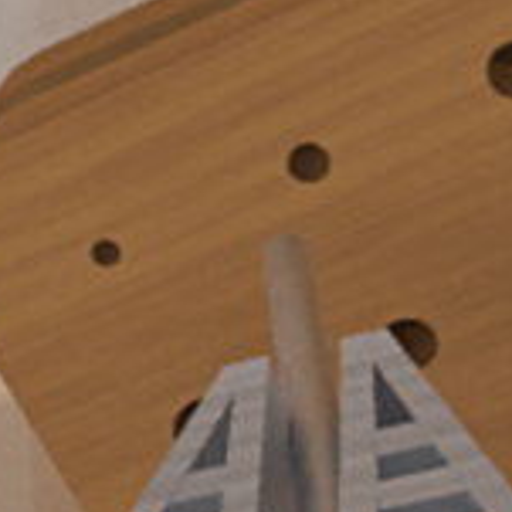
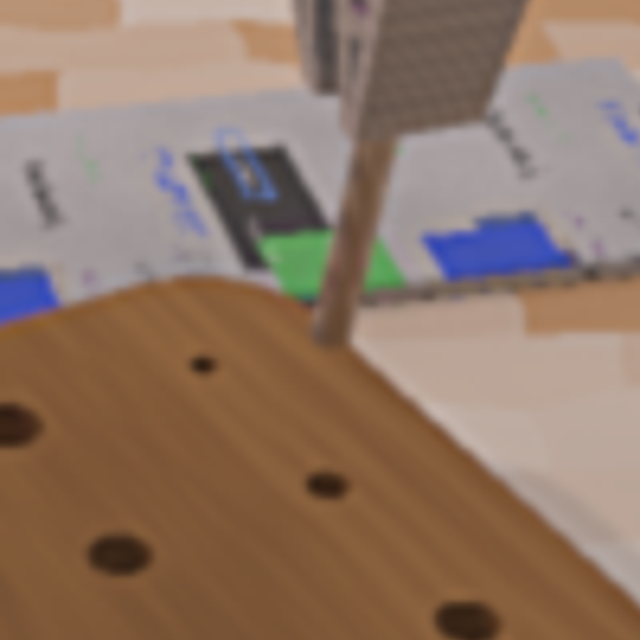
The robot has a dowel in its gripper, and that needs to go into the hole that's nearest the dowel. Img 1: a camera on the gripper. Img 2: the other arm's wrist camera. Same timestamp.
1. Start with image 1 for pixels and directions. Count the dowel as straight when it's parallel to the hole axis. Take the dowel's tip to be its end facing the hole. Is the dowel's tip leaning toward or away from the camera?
It's leaning away from the camera.

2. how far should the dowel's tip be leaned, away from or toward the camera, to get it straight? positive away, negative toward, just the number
-7°

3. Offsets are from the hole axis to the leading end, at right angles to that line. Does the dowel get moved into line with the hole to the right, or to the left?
right

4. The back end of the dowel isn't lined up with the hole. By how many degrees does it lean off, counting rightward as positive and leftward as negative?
+6°

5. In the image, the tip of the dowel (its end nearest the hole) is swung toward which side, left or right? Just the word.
left
